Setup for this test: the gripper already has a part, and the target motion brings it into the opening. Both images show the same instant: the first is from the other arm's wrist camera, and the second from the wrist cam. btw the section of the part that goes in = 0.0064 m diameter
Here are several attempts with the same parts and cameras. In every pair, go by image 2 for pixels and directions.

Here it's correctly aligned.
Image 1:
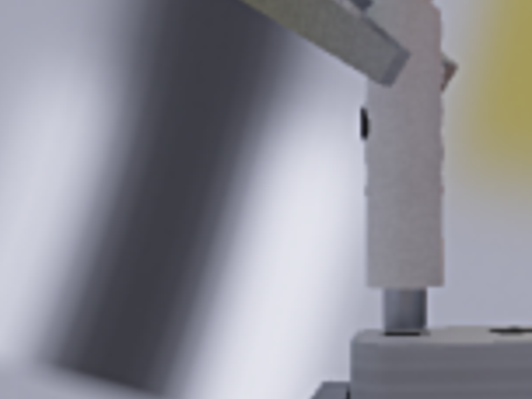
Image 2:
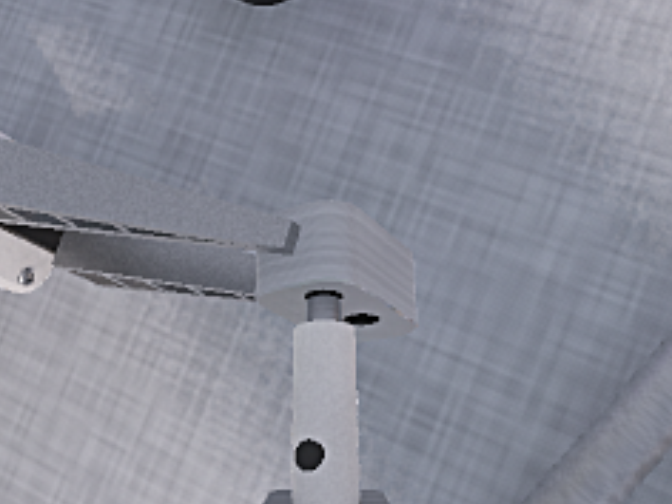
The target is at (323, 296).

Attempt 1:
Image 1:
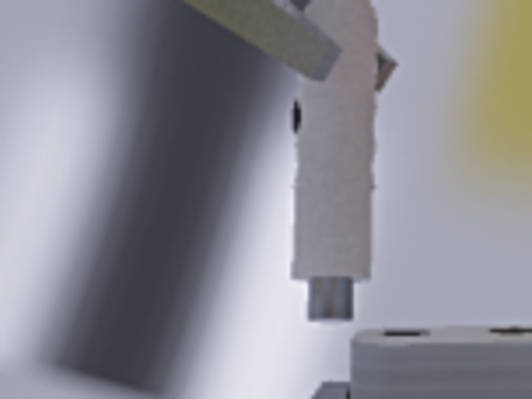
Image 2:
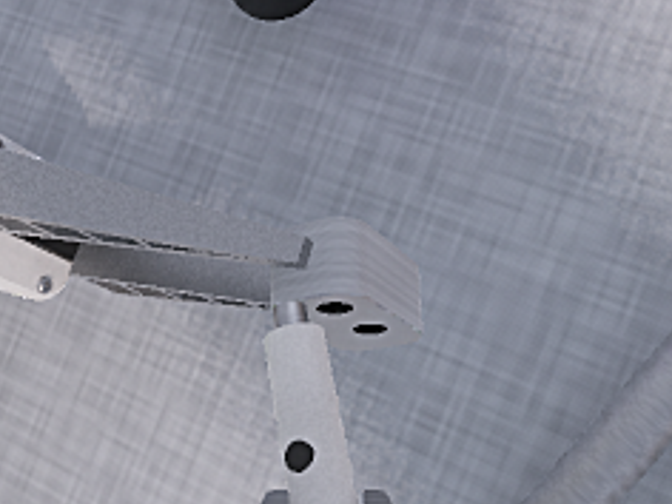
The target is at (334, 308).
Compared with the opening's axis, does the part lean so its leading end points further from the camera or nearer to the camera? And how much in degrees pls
further, 4 degrees
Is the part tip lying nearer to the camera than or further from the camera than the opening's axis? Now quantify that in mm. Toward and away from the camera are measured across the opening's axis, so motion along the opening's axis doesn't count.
nearer, 6.9 mm
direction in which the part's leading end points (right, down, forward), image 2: [-0.16, -0.86, 0.49]
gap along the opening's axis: 2.2 mm

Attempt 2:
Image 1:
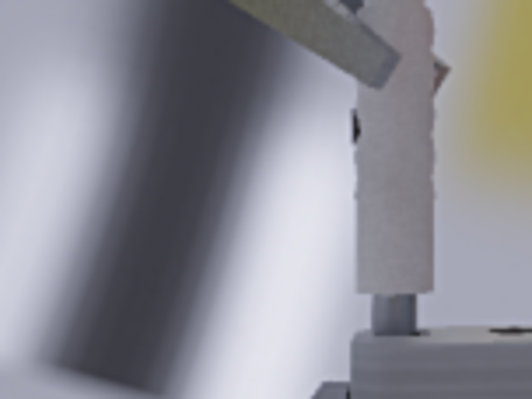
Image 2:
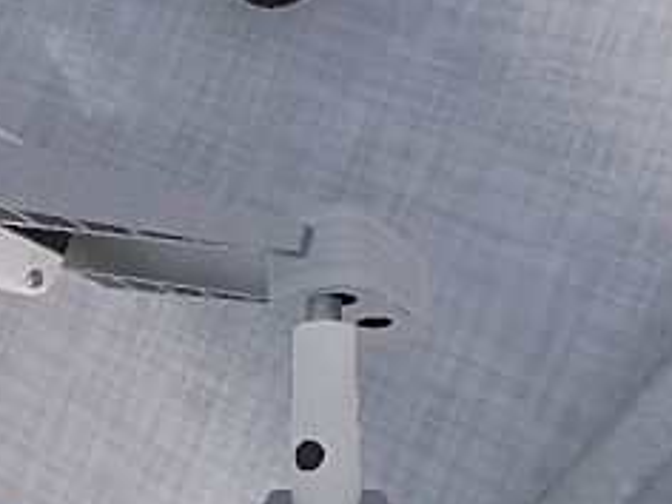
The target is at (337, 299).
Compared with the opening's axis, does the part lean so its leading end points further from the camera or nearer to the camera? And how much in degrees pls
0 degrees
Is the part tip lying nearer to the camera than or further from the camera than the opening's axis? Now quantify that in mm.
nearer, 0.3 mm
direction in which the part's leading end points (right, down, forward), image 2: [0.00, -0.91, 0.42]
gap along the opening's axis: 0.2 mm

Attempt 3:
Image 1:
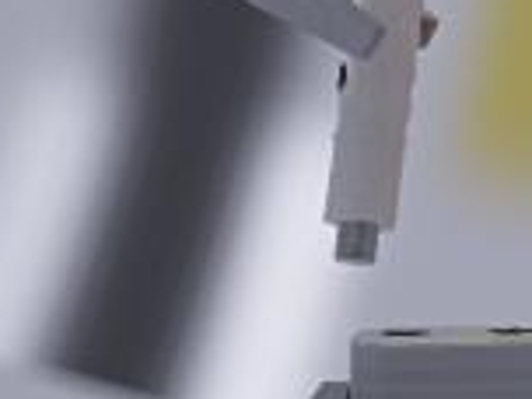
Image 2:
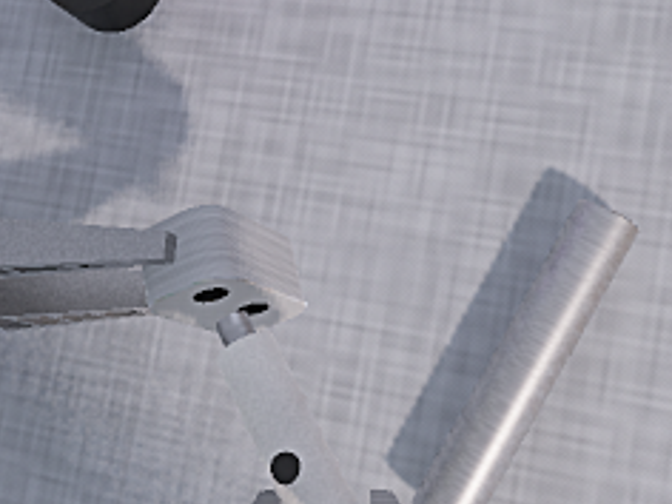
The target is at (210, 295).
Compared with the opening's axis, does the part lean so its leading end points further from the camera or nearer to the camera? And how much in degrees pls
0 degrees
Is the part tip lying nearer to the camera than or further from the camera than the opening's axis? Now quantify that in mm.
nearer, 10.8 mm
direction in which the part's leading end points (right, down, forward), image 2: [-0.44, -0.81, 0.39]
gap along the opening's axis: 9.6 mm
